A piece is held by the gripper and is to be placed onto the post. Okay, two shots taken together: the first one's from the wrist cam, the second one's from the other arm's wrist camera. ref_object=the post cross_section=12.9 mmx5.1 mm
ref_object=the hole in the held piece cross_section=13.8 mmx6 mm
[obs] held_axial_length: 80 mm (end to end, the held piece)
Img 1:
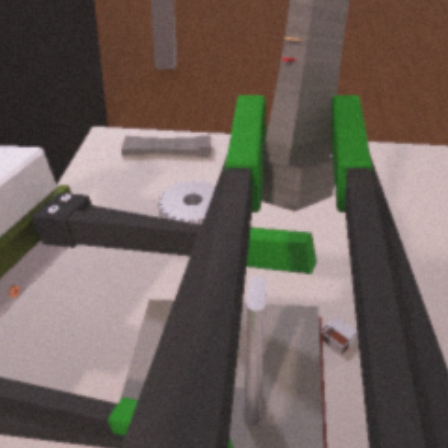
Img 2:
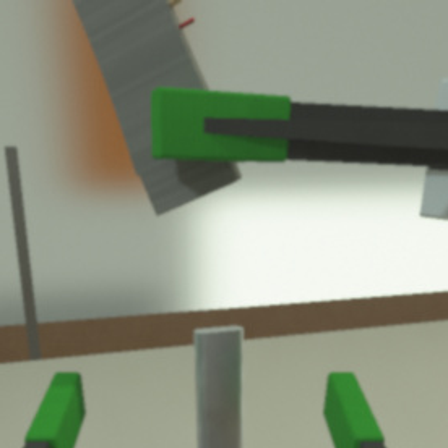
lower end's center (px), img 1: (292, 197)
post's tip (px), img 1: (257, 292)
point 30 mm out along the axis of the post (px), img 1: (260, 206)
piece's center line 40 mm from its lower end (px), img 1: (315, 40)
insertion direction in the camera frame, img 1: [-0.06, 0.88, 0.48]
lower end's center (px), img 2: (200, 197)
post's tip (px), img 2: (218, 329)
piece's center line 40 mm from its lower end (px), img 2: (131, 24)
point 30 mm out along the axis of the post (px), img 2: (216, 205)
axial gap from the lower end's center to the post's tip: 32.0 mm
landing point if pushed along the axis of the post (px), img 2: (203, 324)
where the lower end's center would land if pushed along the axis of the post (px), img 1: (286, 289)
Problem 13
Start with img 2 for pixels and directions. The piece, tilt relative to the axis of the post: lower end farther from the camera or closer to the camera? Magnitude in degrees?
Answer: farther, 2°
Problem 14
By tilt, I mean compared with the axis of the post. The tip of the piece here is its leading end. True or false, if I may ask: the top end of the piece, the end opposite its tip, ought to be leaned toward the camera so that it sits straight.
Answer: False
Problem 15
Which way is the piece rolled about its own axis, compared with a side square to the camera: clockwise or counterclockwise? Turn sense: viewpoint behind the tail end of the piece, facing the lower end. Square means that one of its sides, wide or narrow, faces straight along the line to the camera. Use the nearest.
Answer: clockwise
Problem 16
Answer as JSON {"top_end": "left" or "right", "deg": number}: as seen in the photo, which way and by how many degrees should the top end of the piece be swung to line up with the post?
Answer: {"top_end": "right", "deg": 21}
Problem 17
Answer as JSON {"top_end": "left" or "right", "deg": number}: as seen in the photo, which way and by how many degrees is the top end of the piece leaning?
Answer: {"top_end": "left", "deg": 21}
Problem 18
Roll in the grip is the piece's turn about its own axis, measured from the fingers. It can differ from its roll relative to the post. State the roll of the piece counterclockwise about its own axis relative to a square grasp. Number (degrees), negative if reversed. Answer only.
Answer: -29
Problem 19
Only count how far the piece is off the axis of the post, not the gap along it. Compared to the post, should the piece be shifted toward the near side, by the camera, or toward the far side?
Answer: Toward the near side, 7.2 mm.
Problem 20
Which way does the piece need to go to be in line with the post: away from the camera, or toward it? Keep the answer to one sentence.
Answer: It needs to go toward the camera.
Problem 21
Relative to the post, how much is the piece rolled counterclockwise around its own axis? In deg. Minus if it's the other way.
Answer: -31
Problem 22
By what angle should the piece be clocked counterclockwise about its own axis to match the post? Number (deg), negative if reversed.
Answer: +31
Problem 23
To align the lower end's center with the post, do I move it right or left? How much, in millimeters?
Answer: right, 4.0 mm
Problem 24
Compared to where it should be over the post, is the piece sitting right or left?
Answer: left
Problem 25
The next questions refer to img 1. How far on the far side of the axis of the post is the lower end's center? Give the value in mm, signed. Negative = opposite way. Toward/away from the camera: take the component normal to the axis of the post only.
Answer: +1.5
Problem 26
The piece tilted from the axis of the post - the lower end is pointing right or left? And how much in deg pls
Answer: left, 5°
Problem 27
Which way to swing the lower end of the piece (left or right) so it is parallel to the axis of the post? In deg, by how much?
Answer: right, 5°
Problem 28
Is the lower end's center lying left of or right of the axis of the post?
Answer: right
